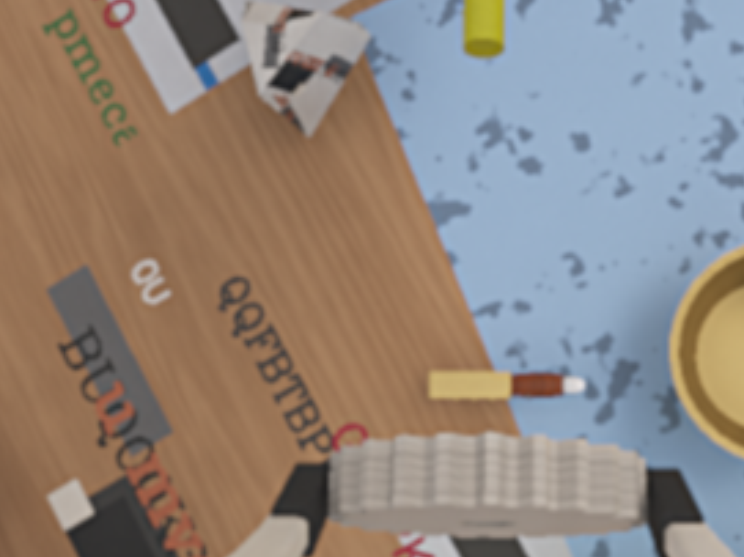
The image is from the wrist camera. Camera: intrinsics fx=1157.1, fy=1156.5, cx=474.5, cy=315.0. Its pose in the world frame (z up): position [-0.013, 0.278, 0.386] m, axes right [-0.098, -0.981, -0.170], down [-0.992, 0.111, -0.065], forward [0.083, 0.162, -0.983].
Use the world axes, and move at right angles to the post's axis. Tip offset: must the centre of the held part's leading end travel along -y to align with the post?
No
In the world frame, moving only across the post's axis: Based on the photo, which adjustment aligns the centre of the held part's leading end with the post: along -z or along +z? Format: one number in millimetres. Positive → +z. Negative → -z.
0.3
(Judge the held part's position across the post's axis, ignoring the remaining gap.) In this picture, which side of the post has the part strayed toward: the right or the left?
It has strayed toward the right.
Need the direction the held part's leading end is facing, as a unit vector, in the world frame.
[0.97, -0.08, -0.21]
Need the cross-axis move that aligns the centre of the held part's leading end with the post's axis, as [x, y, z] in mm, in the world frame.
[0.2, 1.6, 0.3]
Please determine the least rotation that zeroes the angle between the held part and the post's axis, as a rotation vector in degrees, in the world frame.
[0, 0, 0]
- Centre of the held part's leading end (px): (487, 460)
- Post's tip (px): (483, 48)
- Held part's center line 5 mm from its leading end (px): (487, 496)
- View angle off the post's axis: 61.2 deg
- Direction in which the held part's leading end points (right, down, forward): [0.02, -0.96, 0.28]
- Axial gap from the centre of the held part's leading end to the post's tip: 64.9 mm
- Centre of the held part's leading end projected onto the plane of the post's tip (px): (493, 48)
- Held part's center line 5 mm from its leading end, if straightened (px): (487, 496)
